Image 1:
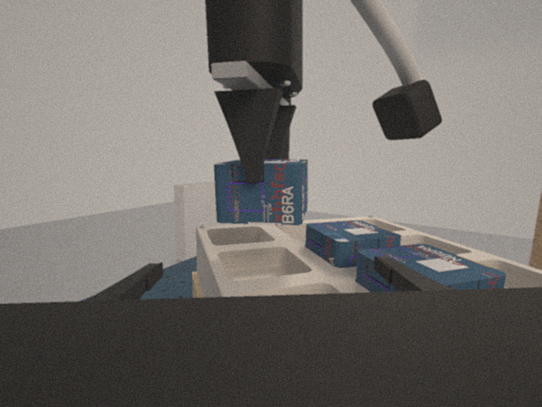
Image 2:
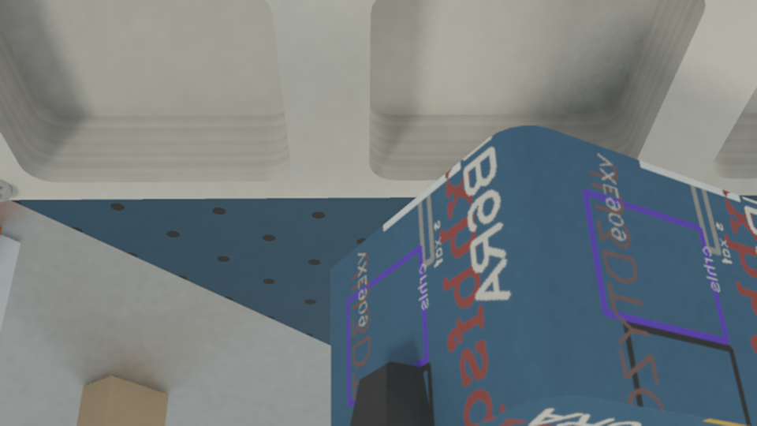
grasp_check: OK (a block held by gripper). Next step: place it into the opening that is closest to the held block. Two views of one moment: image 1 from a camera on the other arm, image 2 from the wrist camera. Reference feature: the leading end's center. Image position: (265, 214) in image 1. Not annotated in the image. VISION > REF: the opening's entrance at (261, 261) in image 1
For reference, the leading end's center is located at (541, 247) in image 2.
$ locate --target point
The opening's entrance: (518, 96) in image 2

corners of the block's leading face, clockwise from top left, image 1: (213, 223), (239, 205), (308, 207), (301, 226)
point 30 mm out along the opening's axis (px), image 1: (262, 213)
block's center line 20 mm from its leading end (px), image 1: (265, 181)
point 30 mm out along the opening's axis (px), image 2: (539, 256)
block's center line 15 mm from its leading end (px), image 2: (555, 345)
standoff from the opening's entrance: 30 mm
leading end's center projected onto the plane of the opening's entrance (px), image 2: (520, 88)
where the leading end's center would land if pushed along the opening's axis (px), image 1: (265, 260)
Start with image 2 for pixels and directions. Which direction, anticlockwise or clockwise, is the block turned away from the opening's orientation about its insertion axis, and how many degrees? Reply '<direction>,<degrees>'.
clockwise,30
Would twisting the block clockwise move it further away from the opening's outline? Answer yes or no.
Yes
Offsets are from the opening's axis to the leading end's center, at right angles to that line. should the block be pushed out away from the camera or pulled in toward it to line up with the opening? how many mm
pushed out away from the camera, 2 mm
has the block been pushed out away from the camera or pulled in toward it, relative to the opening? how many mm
pulled in toward the camera, 2 mm
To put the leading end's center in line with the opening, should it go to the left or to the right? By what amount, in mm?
1 mm left
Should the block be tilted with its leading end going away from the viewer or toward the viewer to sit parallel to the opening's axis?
away
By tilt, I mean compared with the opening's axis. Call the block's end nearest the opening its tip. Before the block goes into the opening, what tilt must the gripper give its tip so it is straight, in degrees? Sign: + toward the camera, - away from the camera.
-3°
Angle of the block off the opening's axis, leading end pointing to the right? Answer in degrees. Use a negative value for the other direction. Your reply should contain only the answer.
0
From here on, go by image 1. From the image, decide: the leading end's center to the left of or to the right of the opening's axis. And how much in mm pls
2 mm right
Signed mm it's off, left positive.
-2 mm
